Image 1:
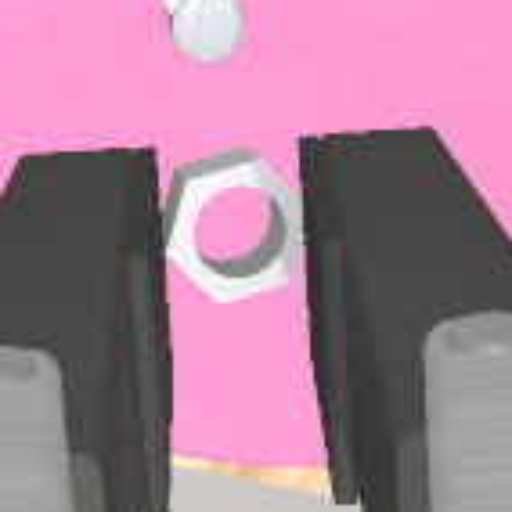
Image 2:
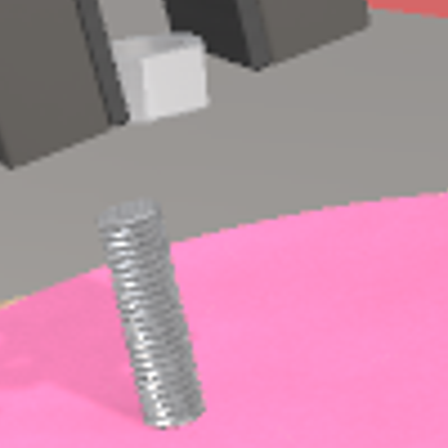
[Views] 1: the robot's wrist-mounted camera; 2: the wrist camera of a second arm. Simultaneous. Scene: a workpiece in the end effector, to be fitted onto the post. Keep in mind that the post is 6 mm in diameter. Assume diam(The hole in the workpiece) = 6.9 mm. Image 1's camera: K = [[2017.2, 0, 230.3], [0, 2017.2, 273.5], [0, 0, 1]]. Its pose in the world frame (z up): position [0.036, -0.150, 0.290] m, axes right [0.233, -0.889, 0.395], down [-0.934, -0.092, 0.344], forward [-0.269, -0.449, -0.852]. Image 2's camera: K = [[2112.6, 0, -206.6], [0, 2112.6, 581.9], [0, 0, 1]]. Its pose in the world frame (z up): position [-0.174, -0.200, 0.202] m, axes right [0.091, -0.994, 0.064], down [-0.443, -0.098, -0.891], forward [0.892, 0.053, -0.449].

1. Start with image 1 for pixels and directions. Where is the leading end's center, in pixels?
[225, 215]
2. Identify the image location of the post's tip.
[207, 26]
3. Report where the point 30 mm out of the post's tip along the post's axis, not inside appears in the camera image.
[233, 108]
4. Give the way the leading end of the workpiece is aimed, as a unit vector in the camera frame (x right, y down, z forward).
[-0.20, -0.27, 0.94]
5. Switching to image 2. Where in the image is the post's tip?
[128, 211]
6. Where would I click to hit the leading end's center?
[147, 109]
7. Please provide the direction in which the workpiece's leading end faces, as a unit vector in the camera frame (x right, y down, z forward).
[0.16, 0.91, 0.38]
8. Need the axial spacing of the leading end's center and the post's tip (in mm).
11.4 mm
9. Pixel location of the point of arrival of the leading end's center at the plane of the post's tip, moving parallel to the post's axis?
[176, 240]
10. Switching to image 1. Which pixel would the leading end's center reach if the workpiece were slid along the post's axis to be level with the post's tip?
[216, 177]
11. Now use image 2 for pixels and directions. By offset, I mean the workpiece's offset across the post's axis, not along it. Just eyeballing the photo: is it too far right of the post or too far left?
It's too far right.
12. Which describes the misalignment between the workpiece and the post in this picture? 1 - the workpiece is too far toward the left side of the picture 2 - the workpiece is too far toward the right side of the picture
2
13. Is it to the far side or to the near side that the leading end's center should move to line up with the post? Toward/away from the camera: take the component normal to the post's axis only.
Far side
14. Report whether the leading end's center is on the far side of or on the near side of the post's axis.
Near side
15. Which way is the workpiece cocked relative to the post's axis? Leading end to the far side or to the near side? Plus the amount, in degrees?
Near side, 2.9°
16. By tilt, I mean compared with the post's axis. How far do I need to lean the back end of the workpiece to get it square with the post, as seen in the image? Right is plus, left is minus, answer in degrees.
-7.1°
